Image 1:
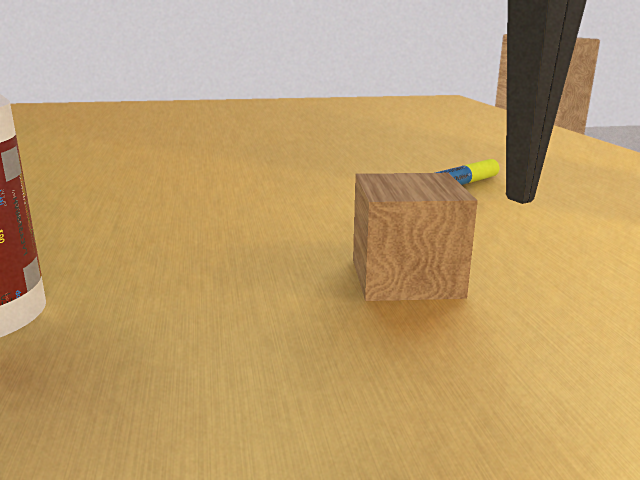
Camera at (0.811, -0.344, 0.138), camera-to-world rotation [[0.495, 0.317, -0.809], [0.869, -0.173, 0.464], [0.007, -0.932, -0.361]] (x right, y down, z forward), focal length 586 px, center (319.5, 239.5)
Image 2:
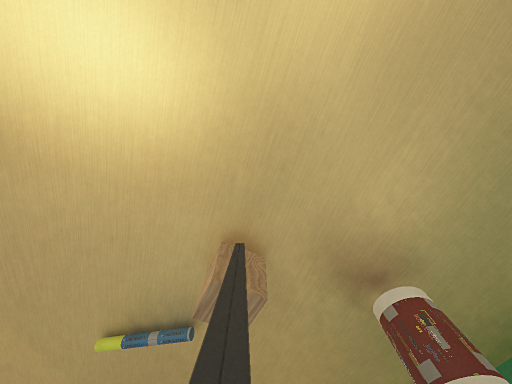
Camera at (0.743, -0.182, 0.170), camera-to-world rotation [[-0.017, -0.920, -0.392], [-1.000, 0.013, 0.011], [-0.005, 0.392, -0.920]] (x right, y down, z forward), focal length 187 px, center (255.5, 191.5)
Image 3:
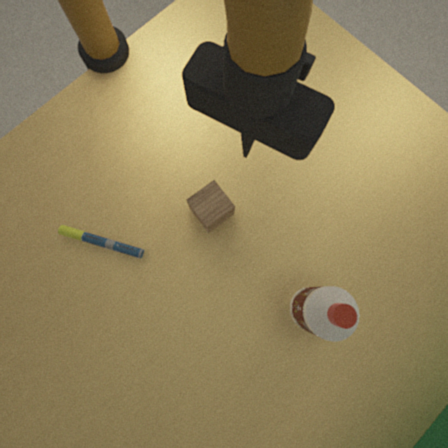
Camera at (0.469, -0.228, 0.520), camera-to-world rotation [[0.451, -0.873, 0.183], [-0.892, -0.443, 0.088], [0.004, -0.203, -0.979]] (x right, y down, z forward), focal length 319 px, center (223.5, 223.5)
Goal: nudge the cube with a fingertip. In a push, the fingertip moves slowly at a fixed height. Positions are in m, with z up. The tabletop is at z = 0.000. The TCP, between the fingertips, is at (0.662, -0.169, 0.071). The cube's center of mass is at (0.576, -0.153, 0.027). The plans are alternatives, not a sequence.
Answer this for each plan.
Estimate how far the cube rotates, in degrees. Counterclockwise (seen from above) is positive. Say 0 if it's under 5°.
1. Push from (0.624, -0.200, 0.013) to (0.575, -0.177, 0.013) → -27
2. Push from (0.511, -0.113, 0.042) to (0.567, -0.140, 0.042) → -10
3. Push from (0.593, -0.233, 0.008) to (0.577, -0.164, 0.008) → 7
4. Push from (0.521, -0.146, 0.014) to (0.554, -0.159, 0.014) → 17
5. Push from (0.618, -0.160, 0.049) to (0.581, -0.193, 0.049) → -13
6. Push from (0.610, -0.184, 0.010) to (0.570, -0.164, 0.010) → -30
